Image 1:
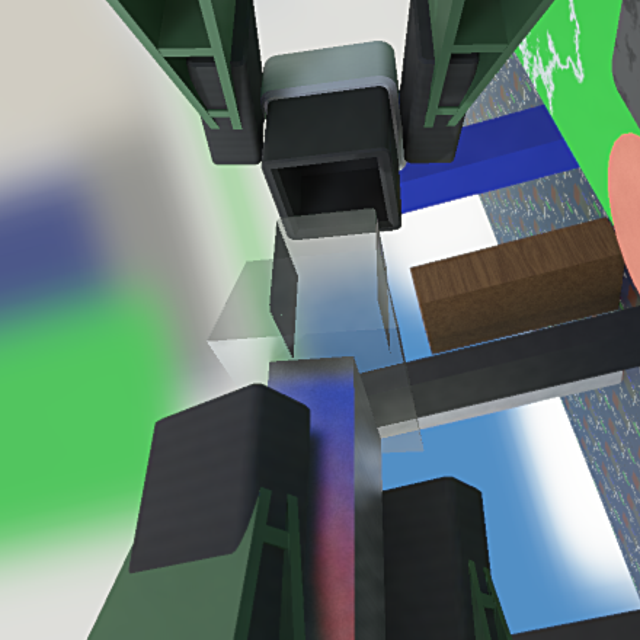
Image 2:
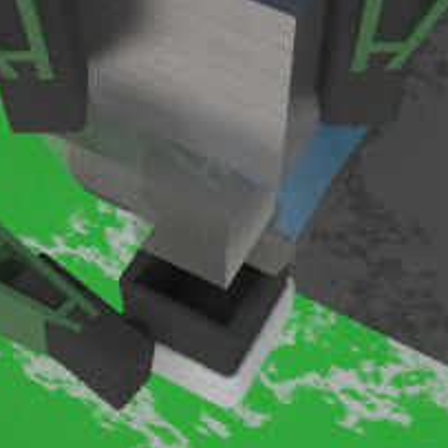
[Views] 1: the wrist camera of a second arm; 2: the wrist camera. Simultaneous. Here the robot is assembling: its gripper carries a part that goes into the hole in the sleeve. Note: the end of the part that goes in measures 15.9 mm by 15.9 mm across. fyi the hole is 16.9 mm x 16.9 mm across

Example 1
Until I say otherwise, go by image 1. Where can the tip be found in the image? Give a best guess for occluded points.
(334, 241)

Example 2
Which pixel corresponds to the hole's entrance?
(335, 199)

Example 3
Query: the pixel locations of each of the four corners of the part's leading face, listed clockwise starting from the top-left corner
(279, 217), (372, 208), (384, 263), (300, 270)

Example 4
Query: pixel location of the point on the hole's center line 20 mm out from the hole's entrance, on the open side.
(333, 295)

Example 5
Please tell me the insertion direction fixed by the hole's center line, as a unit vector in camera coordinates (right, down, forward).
[0.03, -0.80, 0.60]

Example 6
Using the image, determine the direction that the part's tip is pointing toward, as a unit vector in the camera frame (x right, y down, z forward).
[0.03, -0.80, 0.60]

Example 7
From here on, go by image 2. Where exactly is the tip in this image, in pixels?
(205, 231)

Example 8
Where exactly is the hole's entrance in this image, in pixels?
(206, 259)

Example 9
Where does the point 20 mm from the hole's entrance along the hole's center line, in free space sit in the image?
(205, 193)

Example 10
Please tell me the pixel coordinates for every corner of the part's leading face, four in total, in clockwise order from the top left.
(187, 176), (270, 214), (225, 288), (139, 247)

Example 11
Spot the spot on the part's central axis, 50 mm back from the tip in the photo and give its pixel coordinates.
(201, 5)

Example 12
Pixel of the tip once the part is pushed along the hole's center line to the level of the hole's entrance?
(206, 260)

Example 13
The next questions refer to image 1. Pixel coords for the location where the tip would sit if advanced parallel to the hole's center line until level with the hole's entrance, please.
(334, 199)

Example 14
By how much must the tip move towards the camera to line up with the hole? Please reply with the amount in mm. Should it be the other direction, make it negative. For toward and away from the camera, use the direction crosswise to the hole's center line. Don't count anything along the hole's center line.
0

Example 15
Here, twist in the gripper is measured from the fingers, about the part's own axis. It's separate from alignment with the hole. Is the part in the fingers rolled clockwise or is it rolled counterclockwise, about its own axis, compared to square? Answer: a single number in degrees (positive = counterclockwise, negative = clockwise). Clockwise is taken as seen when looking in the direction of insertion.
-30
